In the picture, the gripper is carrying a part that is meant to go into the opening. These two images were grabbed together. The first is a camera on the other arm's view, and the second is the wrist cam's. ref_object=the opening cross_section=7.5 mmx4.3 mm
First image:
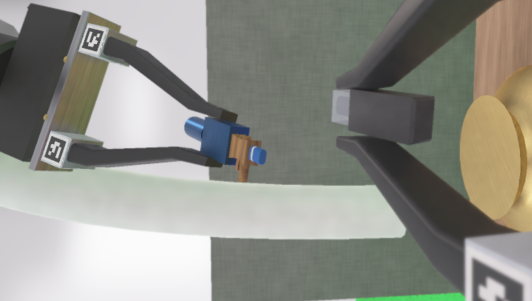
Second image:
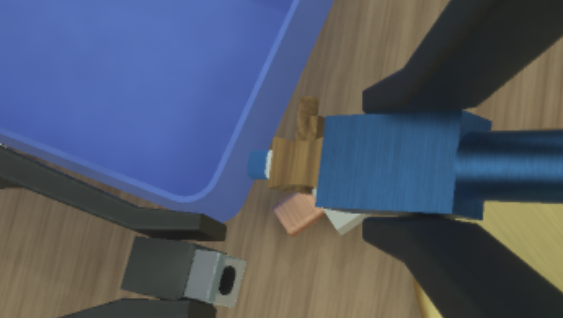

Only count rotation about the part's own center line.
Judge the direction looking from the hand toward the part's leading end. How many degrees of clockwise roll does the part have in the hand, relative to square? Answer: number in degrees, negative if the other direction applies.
10
